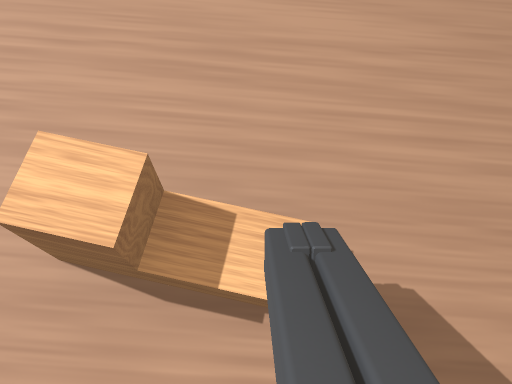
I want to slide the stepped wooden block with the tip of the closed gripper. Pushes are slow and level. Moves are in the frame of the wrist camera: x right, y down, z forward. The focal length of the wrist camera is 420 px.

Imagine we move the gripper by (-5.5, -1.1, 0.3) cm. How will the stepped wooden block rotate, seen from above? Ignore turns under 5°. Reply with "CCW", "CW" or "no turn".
no turn

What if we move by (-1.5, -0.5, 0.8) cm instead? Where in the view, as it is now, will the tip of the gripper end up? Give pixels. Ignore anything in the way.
(253, 233)
